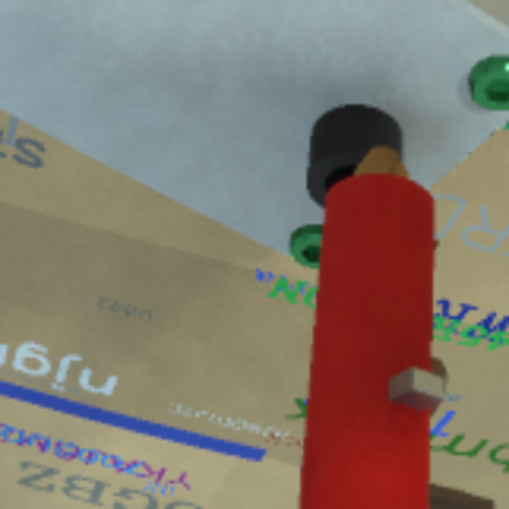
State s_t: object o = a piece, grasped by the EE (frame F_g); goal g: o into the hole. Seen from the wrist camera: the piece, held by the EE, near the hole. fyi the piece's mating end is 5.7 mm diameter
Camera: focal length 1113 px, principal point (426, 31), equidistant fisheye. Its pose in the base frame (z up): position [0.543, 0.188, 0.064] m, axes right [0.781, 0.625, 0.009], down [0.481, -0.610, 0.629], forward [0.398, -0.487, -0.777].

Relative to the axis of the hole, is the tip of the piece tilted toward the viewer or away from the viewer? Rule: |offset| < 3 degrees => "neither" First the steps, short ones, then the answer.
Tip at (383, 154)
30 mm back along its center line: (368, 419)
If it were straight, that would be at (376, 398)
The difference has a component of 23.5 px away from the viewer
At about 5.83 px/mm, that's 23.5 / 5.83 = 4.0 mm
Its tail end leans asin(4.0 / 30) = 8° that way, so its tip points toward the viewer
=> Toward

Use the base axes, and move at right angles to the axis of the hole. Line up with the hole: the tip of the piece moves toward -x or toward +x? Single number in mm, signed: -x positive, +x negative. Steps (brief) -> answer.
Move to the right ≈ -2.9 mm, along [0.82, 0.57, 0.00]
Move away from the viewer ≈ 6.3 mm, along [0.57, -0.82, 0.00]
x: -2.9 × 0.82 + 6.3 × 0.57 = 1.2 mm
=> -1.2

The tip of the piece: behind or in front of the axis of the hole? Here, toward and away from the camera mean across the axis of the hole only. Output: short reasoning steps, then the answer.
Tip at (383, 154), hole at (354, 185)
Gap along the axis ≈ 1.3 mm
Pushed straight in, it lands at (383, 146)
Its miss has a component of 40.6 px toward the viewer
Scale that way ≈ 6.45 px/mm
Offset = 40.6 / 6.45 = 6.3 mm
=> In front

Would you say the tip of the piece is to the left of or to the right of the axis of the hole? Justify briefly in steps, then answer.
Tip at (383, 154), hole at (354, 185)
Gap along the axis ≈ 1.3 mm
Pushed straight in, it lands at (383, 146)
Its miss has a component of 27.3 px to the right
Scale that way ≈ 9.3 px/mm
Offset = 27.3 / 9.3 = 2.9 mm
=> Right

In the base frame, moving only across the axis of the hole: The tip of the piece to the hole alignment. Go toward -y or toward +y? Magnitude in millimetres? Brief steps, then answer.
Move to the right ≈ -2.9 mm, along [0.82, 0.57, 0.00]
Move away from the viewer ≈ 6.3 mm, along [0.57, -0.82, 0.00]
y: -2.9 × 0.57 + 6.3 × -0.82 = -6.8 mm
=> -y, 6.8 mm

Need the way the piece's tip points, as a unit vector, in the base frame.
[-0.06, 0.12, -0.99]

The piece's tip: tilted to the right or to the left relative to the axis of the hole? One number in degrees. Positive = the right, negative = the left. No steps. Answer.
1

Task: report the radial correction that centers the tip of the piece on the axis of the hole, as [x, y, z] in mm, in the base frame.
[1.2, -6.8, 0.0]

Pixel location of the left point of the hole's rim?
(324, 184)

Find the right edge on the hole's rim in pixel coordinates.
(384, 186)

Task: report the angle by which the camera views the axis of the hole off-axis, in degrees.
47 degrees

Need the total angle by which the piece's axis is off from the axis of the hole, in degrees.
8 degrees
